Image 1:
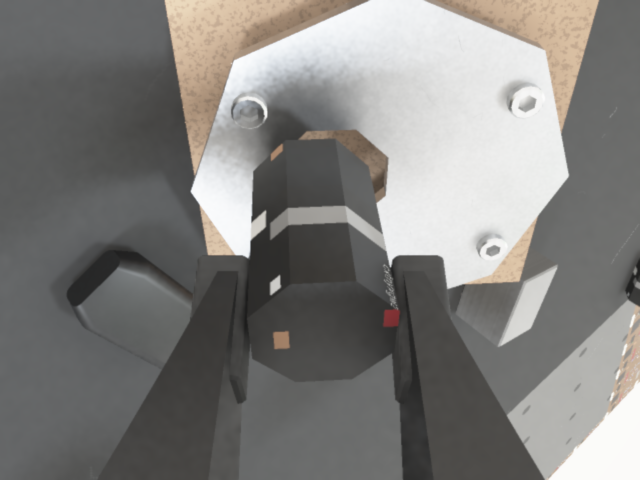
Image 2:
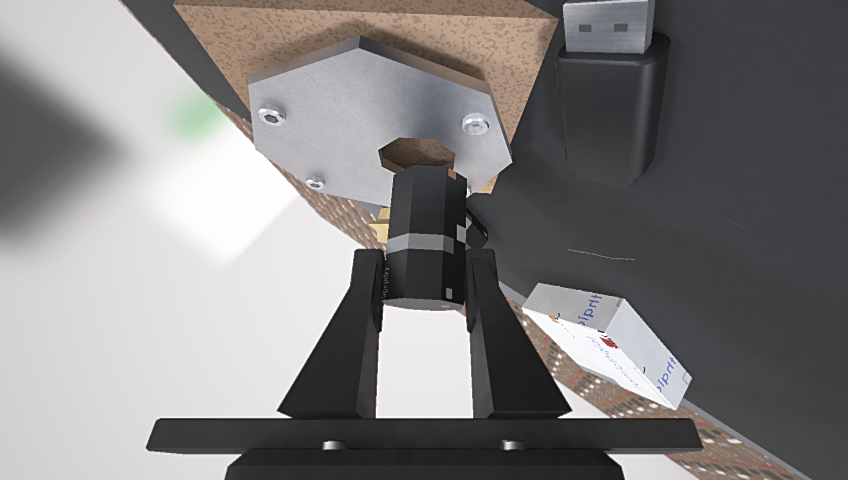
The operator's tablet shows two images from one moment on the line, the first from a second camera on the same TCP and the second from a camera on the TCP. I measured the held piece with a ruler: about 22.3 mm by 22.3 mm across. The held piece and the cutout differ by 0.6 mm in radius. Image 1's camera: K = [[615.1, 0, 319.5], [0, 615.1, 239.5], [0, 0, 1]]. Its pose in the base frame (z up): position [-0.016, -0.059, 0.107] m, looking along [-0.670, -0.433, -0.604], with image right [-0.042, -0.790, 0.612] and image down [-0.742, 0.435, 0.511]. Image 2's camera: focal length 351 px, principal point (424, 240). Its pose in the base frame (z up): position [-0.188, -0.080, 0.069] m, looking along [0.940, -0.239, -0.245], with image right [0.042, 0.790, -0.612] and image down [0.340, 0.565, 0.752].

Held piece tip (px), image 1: (311, 188)
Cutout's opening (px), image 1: (331, 179)
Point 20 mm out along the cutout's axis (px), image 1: (339, 242)
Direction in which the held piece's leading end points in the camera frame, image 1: [-0.06, -0.65, 0.76]
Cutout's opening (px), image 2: (417, 160)
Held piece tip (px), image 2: (430, 184)
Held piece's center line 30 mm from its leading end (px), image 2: (424, 277)
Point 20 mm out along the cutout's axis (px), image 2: (412, 219)
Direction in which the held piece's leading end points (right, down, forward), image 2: [0.06, -0.95, 0.31]
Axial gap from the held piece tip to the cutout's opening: 7 mm
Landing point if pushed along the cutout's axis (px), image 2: (431, 165)
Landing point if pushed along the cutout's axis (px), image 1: (309, 169)
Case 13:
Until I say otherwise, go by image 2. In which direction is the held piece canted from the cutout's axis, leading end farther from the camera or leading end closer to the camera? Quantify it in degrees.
0°
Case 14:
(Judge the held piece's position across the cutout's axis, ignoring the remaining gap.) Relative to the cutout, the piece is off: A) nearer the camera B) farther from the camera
B
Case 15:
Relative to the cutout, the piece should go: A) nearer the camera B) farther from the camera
A
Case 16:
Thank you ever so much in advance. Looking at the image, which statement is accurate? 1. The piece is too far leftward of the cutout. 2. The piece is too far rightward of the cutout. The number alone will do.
2
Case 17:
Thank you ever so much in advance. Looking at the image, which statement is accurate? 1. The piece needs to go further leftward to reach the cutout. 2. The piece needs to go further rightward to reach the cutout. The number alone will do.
1
